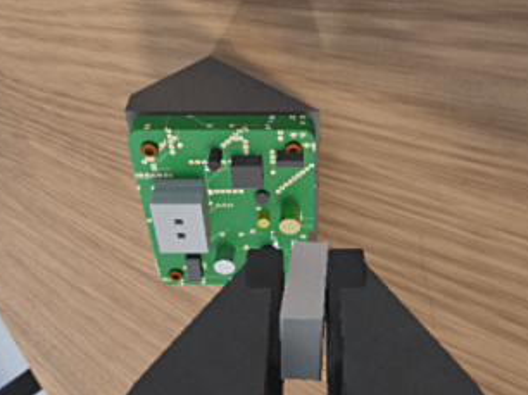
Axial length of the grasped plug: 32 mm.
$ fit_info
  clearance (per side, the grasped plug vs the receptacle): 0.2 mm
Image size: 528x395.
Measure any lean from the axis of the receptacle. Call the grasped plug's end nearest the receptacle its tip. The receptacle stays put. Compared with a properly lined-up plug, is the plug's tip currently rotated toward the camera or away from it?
The tip is rotated 19° away from the camera.

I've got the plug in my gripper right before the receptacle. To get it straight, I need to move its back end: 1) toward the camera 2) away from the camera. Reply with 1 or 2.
2

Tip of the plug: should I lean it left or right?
Left.

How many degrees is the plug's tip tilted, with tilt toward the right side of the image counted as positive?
6°

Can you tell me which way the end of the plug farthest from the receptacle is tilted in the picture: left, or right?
Left

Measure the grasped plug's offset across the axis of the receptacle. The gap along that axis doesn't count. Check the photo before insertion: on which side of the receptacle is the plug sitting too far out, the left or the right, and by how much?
The right, 29.4 mm

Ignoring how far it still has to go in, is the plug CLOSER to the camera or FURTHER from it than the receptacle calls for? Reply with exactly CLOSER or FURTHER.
CLOSER

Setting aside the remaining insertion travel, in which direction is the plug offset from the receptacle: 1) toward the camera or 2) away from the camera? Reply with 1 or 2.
1
